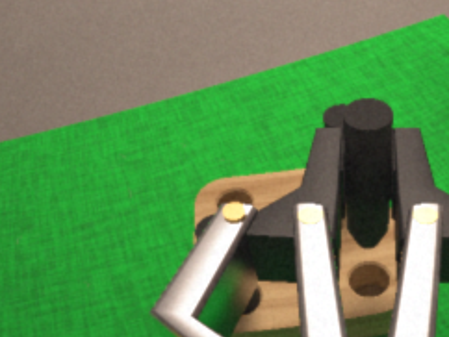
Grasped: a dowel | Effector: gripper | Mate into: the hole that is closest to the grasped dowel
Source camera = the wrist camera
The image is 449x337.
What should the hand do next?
It's lined up and straight, so push it straight in.
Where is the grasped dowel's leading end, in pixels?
(367, 240)
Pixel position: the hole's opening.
(369, 279)
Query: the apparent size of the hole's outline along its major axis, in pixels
41 px
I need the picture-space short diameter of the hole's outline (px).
33 px
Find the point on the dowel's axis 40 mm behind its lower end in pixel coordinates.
(368, 131)
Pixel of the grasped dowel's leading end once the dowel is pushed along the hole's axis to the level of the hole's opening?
(369, 277)
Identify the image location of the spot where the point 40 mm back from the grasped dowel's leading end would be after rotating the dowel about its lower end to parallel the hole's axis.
(363, 134)
